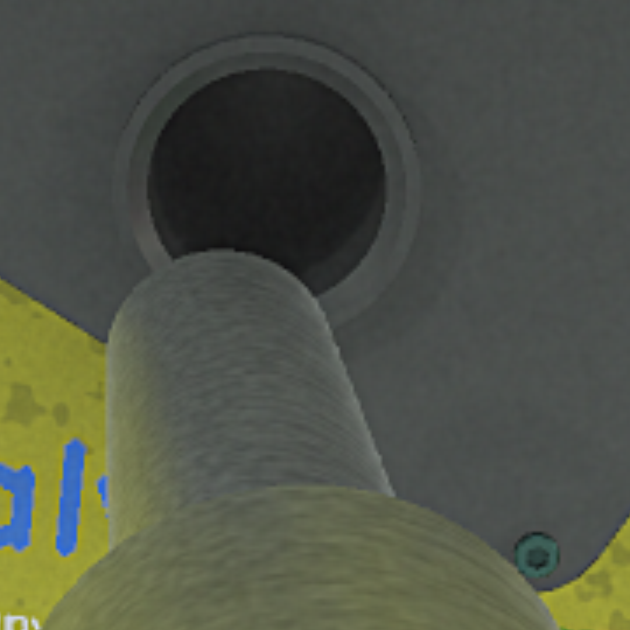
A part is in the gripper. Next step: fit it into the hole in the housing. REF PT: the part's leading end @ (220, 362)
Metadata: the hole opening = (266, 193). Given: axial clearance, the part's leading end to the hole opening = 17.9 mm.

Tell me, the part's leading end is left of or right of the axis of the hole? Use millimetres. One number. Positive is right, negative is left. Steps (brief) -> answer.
Tip at (220, 362), hole at (266, 193)
Gap along the axis ≈ 17.9 mm
Pushed straight in, it lands at (227, 312)
Its miss has a component of 40.8 px left
Scale that way ≈ 10.95 px/mm
Offset = 40.8 / 10.95 = 3.7 mm
=> -3.7

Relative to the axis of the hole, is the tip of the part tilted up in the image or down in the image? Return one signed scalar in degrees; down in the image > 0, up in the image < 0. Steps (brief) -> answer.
Tip at (220, 362)
50 mm back along its center line: (259, 564)
If it were straight, that would be at (192, 562)
The difference has a component of 3.4 px down in the image
At about 14.68 px/mm, that's 3.4 / 14.68 = 0.2 mm
Its tail end leans asin(0.2 / 50) = 0° that way
=> 0

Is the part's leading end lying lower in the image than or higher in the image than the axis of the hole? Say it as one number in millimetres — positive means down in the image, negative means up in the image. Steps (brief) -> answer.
Tip at (220, 362), hole at (266, 193)
Gap along the axis ≈ 17.9 mm
Pushed straight in, it lands at (227, 312)
Its miss has a component of 119.4 px down in the image
Scale that way ≈ 10.77 px/mm
Offset = 119.4 / 10.77 = 11.1 mm
=> 11.1

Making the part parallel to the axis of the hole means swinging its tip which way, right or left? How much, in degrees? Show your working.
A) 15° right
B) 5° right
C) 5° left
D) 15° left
Tip at (220, 362)
50 mm back along its center line: (259, 564)
If it were straight, that would be at (192, 562)
The difference has a component of 66.3 px right
At about 15.6 px/mm, that's 66.3 / 15.6 = 4.2 mm
Its tail end leans asin(4.2 / 50) = 5° that way, so its tip points left
=> B
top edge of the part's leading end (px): (218, 250)
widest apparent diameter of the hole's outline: 242 px
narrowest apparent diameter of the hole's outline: 238 px
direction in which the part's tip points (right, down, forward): [-0.09, -0.32, 0.94]
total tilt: 5°
